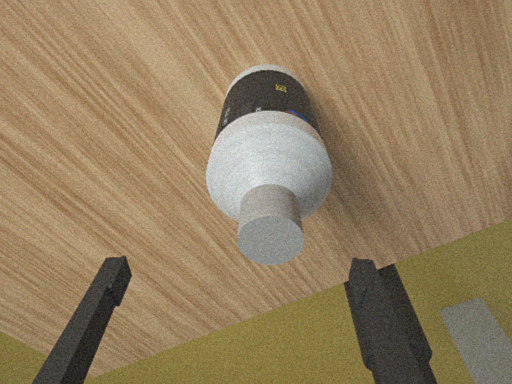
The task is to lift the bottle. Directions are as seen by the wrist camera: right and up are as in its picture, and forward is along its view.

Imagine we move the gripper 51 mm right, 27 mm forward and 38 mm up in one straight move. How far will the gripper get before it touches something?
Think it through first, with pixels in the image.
Path of the gripper's tip: (239, 266) to (335, 185)
Height above the table: 147 mm to 102 mm
After 54 mm, a finger hits the bottle at (217, 191).
Answer: About 54 mm

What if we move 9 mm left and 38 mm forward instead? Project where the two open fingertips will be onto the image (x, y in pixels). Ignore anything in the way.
(139, 250) and (315, 252)

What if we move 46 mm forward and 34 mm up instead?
(159, 192) and (327, 193)
